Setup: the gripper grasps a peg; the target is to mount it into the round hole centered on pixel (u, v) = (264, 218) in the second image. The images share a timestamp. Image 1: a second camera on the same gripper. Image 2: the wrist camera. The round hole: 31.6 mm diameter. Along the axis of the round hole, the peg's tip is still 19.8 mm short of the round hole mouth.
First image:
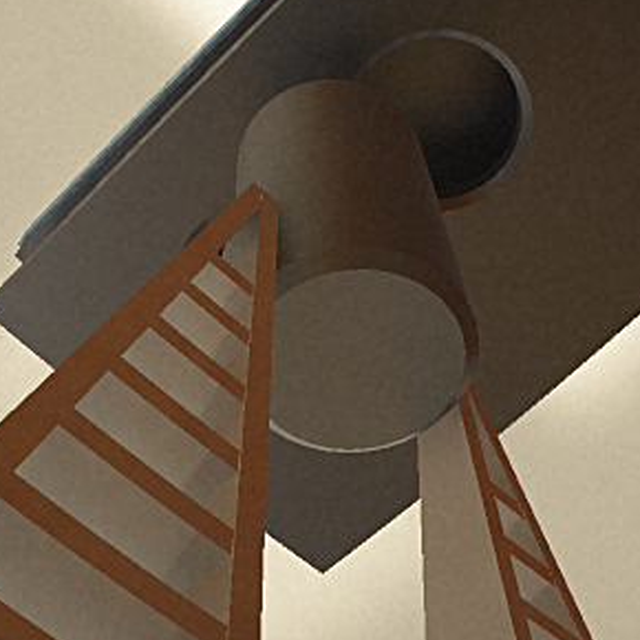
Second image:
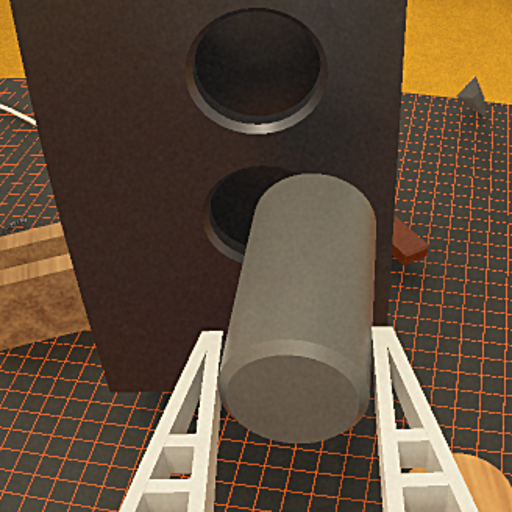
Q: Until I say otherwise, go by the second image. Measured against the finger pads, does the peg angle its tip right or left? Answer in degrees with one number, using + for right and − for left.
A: 5
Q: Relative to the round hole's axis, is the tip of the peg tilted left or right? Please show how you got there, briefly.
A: Tip at [315, 220]
50 mm back along its center line: [296, 367]
If it were straight, that would be at [316, 369]
The difference has a component of 20.3 px left
At about 4.95 px/mm, that's 20.3 / 4.95 = 4.1 mm
Its tail end leans asin(4.1 / 50) = 5° that way, so its tip points right
=> Right
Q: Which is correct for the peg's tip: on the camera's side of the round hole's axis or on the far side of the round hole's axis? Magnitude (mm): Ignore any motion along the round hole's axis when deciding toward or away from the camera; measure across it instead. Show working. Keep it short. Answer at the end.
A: The second image: tip at [315, 220], round hole at [264, 218]
The first image: tip at [329, 161], round hole at [437, 123]
Let g be the gap along the axis, d the offset away from the second image's camera, and s the offset to the right in the second image
s ≈ 13.2 mm
In the second image it looks -0.5 mm out along the axis: 0.6 g + 0.8 d - 0.04 s = -0.5
In the first image it looks -18.9 mm across the axis (right is positive): 0.91 d - 0.42 s = -18.9
Solving: g = 19.6 mm, d = -14.7 mm
=> 14.7 mm to the camera's side
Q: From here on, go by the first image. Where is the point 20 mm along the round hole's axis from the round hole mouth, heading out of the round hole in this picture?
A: [449, 161]
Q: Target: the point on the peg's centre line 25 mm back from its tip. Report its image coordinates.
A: [338, 231]
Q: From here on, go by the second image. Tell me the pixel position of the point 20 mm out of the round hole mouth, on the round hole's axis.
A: [261, 264]
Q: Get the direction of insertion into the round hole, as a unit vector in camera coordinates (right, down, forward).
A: [-0.07, -0.76, 0.65]
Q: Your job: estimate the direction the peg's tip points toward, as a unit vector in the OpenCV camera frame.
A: [0.01, -0.75, 0.66]
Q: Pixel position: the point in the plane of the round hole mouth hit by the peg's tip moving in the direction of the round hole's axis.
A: [315, 176]
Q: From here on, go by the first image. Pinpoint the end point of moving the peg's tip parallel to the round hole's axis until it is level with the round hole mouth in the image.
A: [329, 123]
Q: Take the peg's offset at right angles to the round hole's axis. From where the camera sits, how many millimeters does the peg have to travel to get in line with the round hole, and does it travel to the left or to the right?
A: 19.5 mm, to the right
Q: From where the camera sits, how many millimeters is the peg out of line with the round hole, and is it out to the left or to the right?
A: 19.5 mm, to the left
